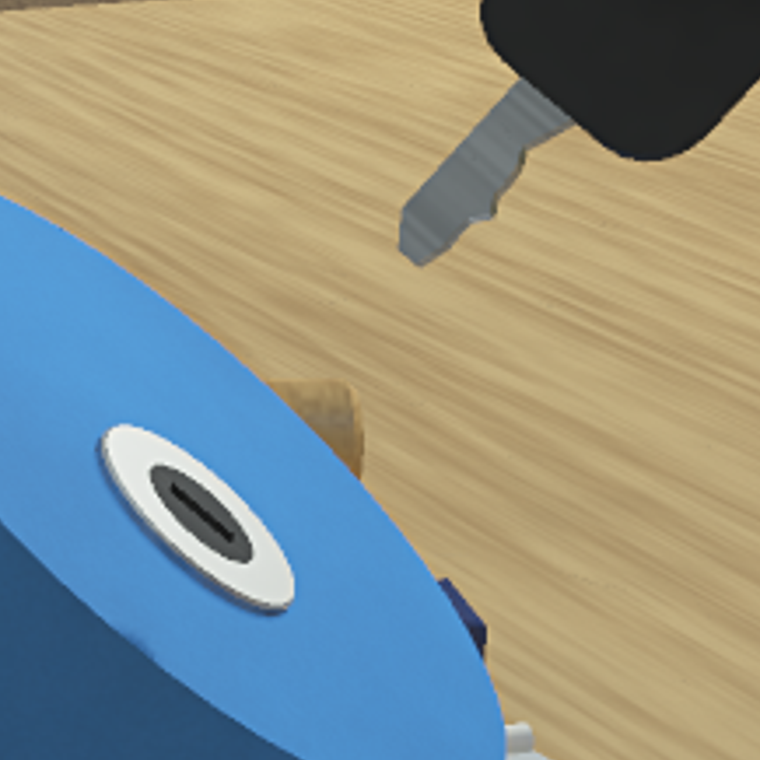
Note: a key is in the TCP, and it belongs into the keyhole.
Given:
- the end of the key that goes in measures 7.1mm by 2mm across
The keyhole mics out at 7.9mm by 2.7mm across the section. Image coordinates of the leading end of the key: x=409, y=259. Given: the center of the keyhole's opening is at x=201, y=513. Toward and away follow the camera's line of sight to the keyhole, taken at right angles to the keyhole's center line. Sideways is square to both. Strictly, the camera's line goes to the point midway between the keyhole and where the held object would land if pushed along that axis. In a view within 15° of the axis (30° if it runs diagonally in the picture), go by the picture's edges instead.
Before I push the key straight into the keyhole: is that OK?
Not yet. Swing the key's tail end 10 deg closer to the camera, pivoting on its tip. Twist it 29 deg counterclockwise, as seen from its tail end. Move the key 2 mm right. Then slide it straight in.
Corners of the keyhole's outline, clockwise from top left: x=172, y=482, x=234, y=535, x=231, y=545, x=168, y=491
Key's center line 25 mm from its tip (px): x=599, y=50
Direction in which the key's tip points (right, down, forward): [-0.64, 0.74, 0.22]
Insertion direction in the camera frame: [-0.60, 0.69, 0.40]
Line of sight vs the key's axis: 88 deg
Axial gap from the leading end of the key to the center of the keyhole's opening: 32 mm
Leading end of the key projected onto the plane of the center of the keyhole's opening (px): x=182, y=496
